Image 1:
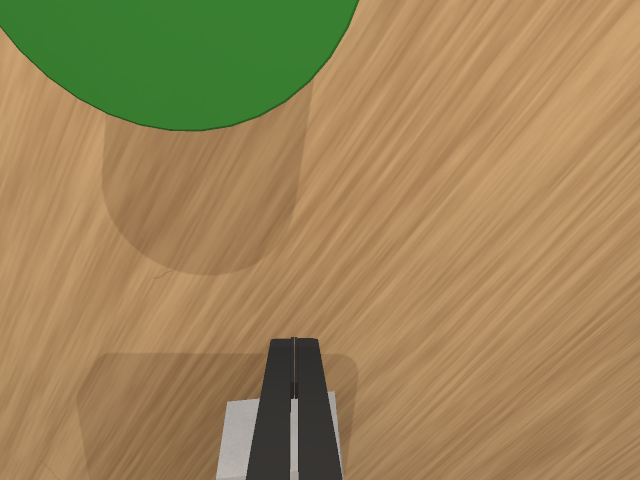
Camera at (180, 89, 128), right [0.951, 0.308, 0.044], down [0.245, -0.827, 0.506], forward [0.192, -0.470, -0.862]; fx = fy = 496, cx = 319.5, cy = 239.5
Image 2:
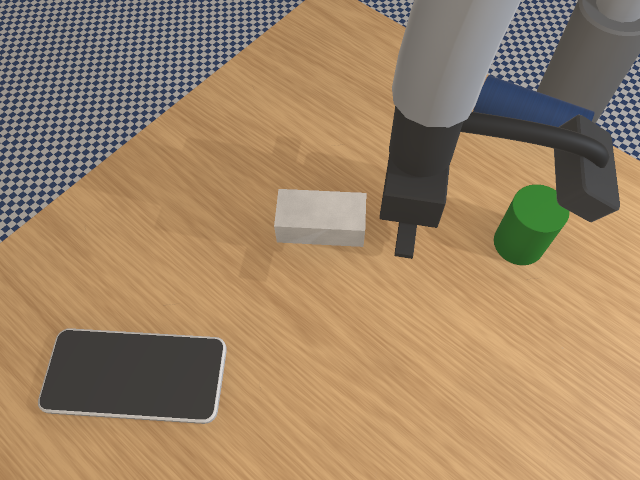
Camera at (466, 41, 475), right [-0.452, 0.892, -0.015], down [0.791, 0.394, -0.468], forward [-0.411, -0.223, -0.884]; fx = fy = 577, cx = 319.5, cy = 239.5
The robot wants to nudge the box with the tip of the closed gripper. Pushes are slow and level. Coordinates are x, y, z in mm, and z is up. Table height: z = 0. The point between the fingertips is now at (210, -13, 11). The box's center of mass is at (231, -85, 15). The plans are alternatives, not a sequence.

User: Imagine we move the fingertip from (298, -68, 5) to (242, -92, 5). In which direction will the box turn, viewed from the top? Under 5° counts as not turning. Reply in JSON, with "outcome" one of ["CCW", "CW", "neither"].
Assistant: {"outcome": "CW"}

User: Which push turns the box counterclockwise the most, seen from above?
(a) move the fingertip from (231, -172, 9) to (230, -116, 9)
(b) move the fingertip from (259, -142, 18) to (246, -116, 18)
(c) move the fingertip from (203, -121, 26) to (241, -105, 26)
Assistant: (c)

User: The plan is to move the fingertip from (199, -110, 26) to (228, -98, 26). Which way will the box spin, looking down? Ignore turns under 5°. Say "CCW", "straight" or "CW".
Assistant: CCW

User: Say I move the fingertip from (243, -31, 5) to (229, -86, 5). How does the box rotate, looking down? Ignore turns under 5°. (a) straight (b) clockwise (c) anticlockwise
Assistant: c

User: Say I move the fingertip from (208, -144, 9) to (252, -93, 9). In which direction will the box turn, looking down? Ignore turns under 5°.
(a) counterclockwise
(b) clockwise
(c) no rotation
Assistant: a
